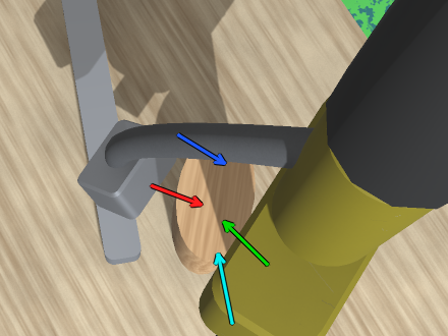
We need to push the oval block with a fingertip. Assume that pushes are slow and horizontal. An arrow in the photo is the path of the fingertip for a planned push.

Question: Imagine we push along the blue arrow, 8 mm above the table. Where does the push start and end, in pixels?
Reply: From [178, 135] to [224, 163]

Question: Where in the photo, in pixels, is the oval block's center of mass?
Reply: [211, 204]

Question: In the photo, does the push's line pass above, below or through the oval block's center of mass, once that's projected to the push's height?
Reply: Above it

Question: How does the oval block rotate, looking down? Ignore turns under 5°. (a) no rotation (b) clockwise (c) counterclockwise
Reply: b
